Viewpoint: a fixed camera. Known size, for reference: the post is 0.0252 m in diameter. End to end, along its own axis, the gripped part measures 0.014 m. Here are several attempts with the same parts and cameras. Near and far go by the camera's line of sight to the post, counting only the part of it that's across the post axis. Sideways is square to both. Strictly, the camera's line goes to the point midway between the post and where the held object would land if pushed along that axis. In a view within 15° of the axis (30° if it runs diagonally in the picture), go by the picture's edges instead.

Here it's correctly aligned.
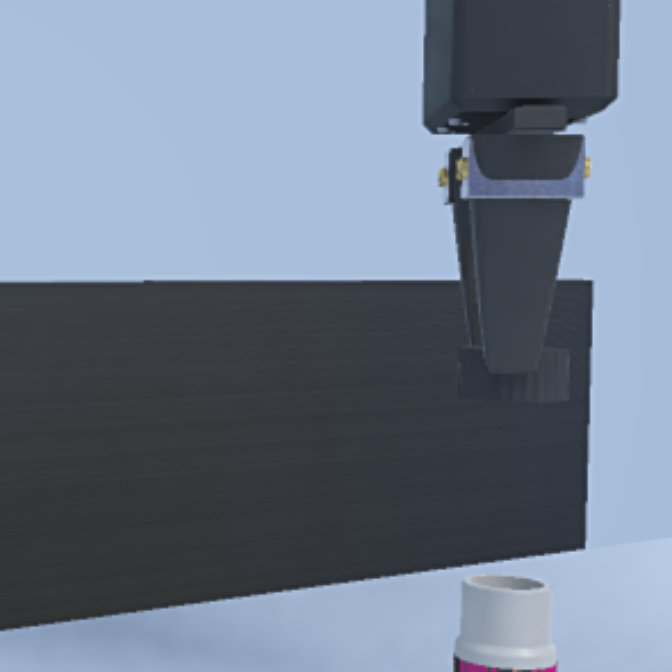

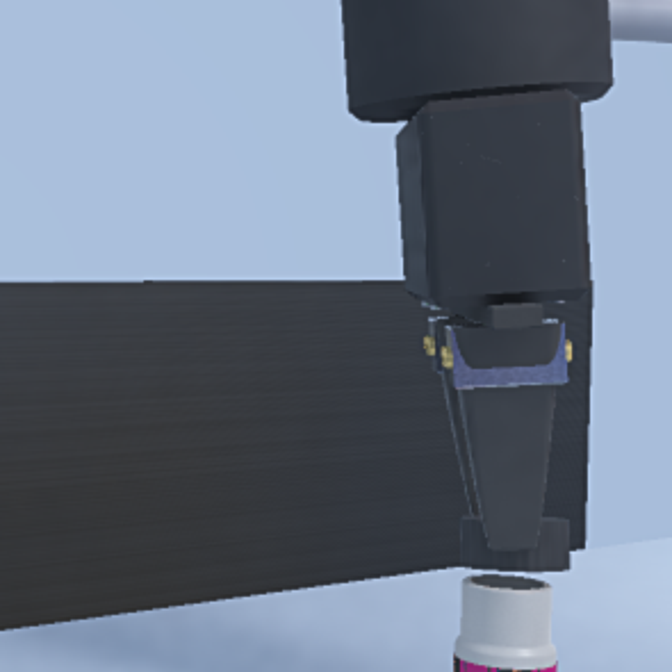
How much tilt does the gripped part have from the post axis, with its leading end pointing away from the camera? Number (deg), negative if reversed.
-5
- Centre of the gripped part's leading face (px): (514, 567)
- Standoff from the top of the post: 3.5 mm

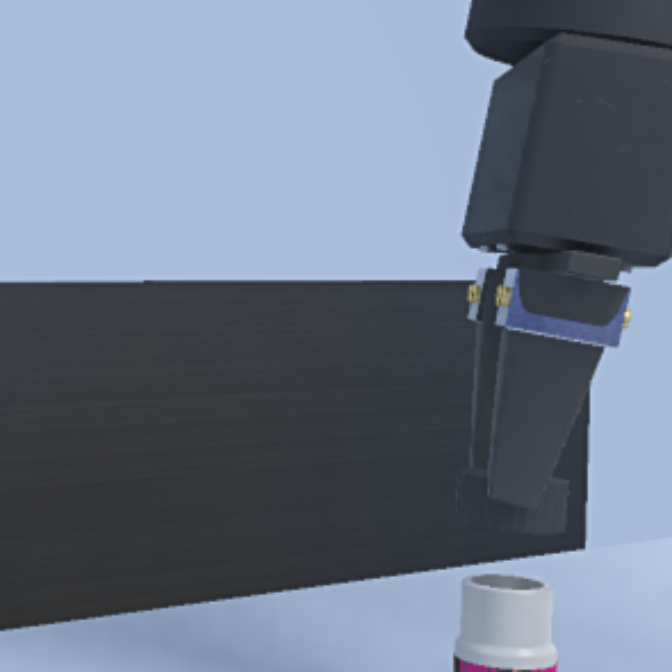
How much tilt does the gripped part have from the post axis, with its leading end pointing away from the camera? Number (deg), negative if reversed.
-2
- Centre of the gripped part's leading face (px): (508, 524)
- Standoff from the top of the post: 17.1 mm

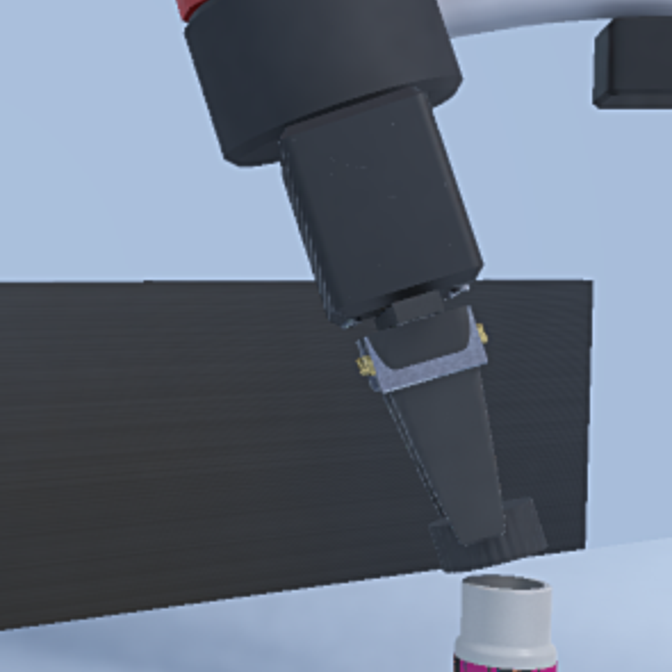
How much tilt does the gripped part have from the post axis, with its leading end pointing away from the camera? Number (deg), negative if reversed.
-2
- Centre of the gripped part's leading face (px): (494, 558)
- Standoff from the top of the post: 5.9 mm

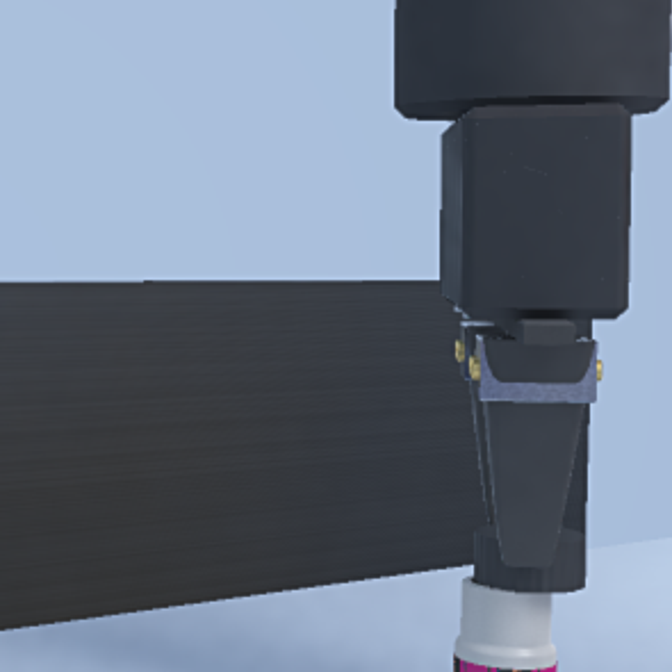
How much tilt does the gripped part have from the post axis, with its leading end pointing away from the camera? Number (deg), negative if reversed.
1
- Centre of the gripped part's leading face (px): (529, 581)
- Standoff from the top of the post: 0.5 mm

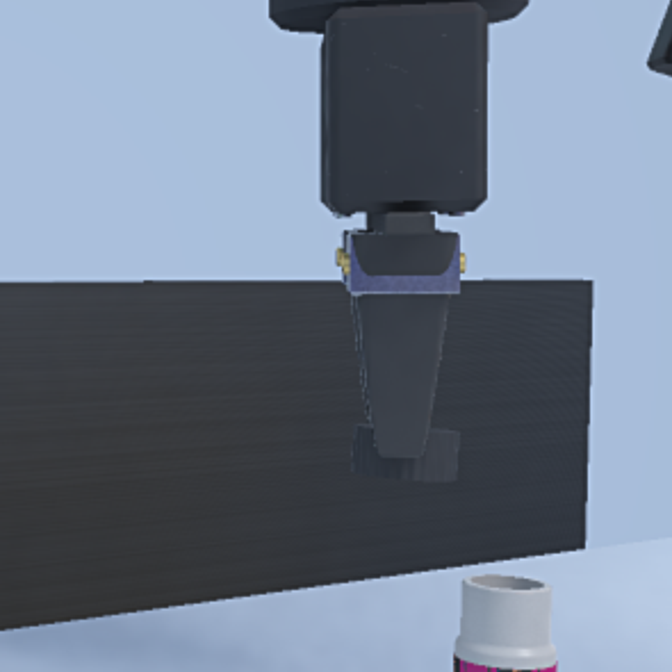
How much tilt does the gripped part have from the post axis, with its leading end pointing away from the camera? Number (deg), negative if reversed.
-3
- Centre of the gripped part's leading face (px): (403, 475)
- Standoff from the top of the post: 29.2 mm
